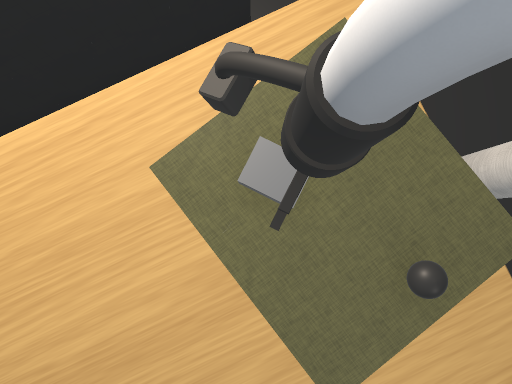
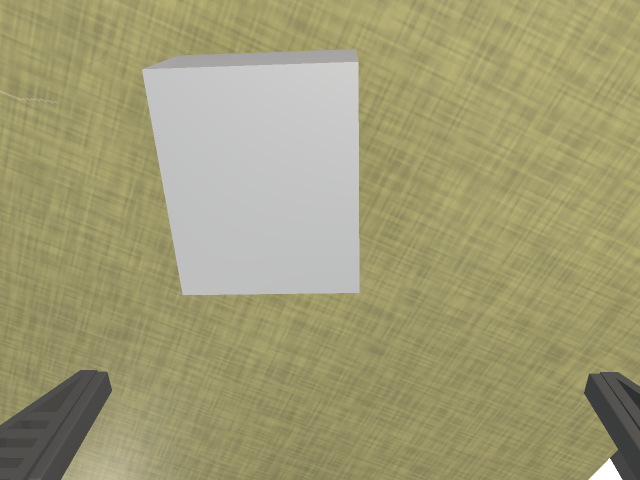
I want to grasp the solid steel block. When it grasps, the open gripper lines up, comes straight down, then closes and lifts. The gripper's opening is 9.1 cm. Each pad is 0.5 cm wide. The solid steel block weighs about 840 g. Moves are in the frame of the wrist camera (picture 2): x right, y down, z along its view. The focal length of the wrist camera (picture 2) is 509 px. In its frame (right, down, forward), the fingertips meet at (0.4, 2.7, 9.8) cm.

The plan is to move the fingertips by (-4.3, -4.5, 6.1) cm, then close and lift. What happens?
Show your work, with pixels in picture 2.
Open fingertips: (53, 182) and (342, 179)
Their height above the table: 1.1 cm
Way in: a finger hits the solid steel block at (344, 210).
Answer: A finger hits the solid steel block on the way in.

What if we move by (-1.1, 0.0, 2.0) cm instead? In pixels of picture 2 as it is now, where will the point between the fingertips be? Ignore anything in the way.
(290, 357)

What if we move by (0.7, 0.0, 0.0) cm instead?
(380, 381)

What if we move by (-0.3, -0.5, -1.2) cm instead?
(330, 371)

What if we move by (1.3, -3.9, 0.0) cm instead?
(409, 178)

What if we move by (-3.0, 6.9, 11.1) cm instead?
(258, 474)

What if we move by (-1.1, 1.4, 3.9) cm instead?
(295, 393)
